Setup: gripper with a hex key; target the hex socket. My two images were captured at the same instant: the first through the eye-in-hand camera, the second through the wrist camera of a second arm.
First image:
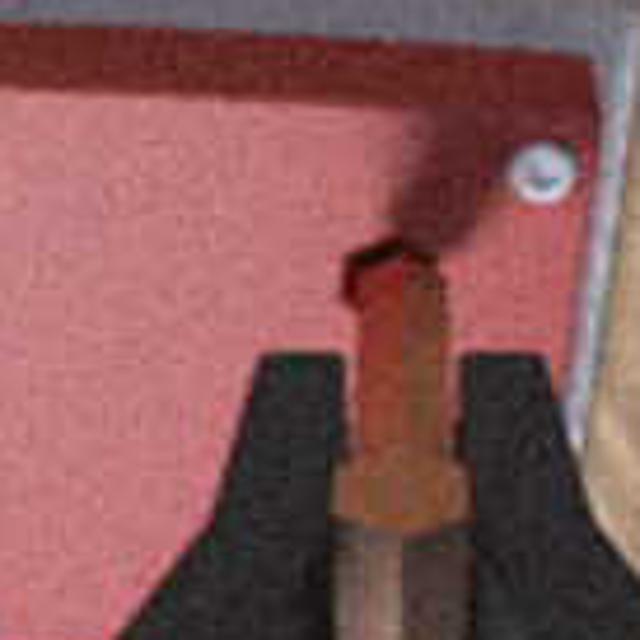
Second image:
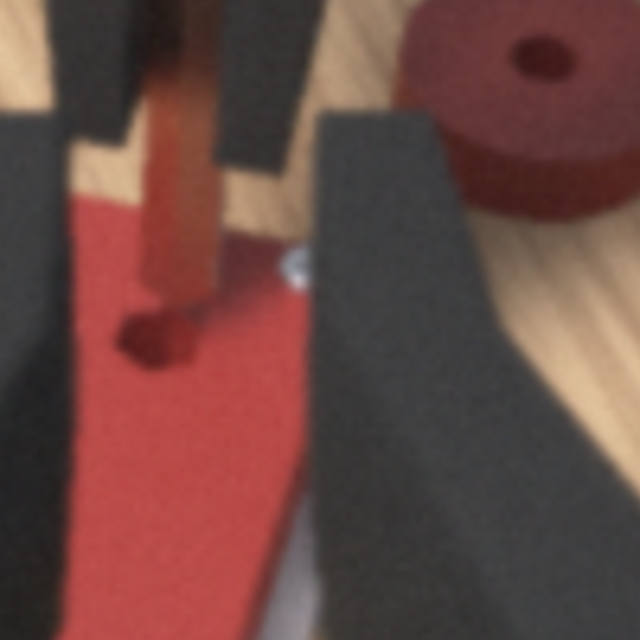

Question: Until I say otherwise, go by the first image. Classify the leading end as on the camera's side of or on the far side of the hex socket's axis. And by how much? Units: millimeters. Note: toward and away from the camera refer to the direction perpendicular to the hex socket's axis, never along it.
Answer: Camera's side, 3 mm
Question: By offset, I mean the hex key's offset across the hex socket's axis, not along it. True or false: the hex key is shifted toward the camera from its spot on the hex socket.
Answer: True
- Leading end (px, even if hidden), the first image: (403, 295)
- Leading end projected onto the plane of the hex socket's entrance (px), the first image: (404, 258)
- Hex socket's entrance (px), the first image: (389, 282)
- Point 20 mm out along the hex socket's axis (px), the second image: (165, 212)
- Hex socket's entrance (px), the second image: (160, 335)
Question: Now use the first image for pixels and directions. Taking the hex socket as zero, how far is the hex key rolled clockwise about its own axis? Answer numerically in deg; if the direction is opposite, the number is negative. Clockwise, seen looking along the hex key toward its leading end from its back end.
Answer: -4
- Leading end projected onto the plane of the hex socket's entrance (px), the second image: (177, 320)
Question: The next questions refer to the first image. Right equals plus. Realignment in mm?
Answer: -1 mm
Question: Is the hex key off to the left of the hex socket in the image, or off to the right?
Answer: It's off to the right.
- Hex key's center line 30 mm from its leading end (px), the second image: (190, 80)
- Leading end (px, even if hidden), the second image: (179, 278)
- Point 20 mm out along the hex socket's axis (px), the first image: (387, 394)
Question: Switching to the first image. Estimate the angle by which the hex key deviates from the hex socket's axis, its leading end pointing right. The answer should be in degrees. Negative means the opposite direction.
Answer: 0
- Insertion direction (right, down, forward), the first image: [0.00, -0.62, 0.79]
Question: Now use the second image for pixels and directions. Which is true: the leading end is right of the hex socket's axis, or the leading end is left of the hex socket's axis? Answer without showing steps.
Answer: Right
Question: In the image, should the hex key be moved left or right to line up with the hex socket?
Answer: Left
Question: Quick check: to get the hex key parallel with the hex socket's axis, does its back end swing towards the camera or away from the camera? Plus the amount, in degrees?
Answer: 0°
